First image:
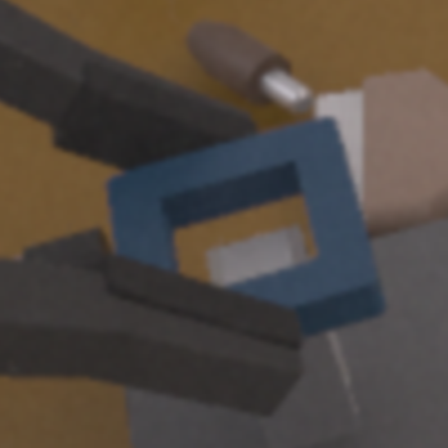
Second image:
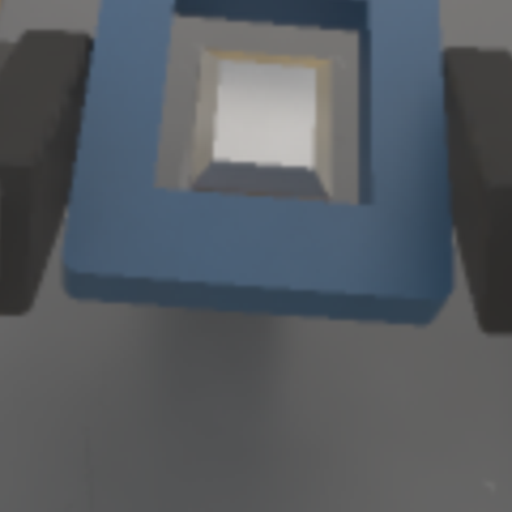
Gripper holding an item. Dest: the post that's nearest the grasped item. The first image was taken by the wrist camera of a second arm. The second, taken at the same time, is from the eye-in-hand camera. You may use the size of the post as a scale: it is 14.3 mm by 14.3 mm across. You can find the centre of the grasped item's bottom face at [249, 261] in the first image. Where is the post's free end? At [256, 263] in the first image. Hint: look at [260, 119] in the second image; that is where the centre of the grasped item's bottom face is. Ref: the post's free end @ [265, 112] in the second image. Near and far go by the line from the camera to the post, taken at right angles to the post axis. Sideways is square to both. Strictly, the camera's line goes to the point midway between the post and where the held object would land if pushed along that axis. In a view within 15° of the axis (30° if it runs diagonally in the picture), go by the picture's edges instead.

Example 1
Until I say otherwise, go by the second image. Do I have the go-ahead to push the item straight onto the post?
Yes. It's lined up and straight, so guide it straight on.
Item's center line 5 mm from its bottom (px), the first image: [241, 239]
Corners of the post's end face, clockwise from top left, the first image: [217, 248], [285, 229], [296, 278], [227, 298]
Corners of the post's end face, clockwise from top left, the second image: [220, 59], [315, 68], [313, 168], [212, 159]
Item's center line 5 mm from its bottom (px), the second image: [266, 98]
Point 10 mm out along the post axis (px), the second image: [277, 68]
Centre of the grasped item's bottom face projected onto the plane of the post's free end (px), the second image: [260, 120]
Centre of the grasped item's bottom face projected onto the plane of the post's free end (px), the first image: [250, 262]
